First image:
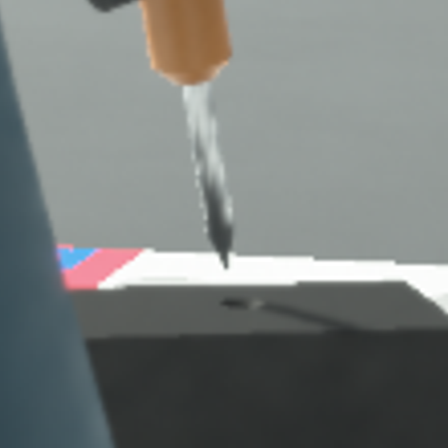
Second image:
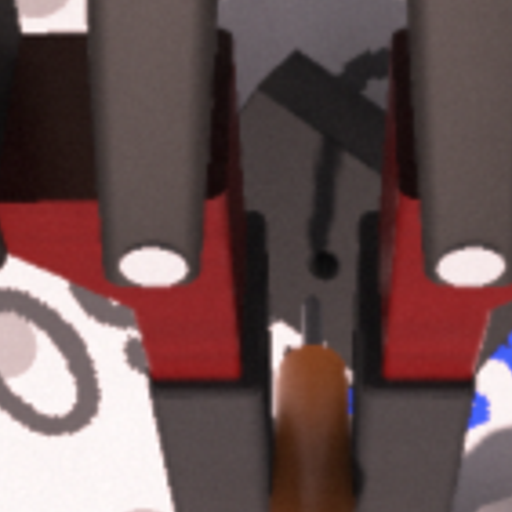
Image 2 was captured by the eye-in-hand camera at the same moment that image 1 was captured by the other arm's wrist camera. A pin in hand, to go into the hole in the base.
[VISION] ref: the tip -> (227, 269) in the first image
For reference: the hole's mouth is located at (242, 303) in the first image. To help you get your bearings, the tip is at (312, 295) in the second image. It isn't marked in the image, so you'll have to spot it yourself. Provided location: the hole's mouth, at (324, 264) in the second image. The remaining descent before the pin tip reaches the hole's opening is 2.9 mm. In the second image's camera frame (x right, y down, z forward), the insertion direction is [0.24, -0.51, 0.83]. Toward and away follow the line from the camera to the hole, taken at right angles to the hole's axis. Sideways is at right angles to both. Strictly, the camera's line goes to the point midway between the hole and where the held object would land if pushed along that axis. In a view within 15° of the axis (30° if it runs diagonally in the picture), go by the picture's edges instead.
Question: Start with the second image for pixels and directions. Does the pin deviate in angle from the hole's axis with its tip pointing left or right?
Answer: left

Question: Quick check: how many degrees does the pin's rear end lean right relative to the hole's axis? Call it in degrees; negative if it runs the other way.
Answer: 12.2

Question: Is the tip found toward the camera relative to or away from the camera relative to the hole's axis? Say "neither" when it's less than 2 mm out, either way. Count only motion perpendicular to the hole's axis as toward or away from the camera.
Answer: away

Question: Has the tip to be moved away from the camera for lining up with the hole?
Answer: no

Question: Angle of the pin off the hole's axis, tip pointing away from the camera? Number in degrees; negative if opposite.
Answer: 6.8

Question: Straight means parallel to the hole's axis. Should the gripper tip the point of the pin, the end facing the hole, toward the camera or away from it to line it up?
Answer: Toward the camera
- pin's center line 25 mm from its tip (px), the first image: (188, 36)
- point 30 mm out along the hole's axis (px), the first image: (247, 7)
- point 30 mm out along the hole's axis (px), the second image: (261, 368)
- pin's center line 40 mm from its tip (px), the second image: (312, 453)
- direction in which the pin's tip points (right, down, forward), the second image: [0.00, -0.52, 0.85]
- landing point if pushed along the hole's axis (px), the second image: (317, 286)
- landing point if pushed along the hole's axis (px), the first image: (226, 297)

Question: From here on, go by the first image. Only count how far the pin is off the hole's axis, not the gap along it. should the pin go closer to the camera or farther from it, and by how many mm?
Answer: closer to the camera, 3 mm

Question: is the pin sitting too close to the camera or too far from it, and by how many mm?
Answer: too far from the camera, 3 mm
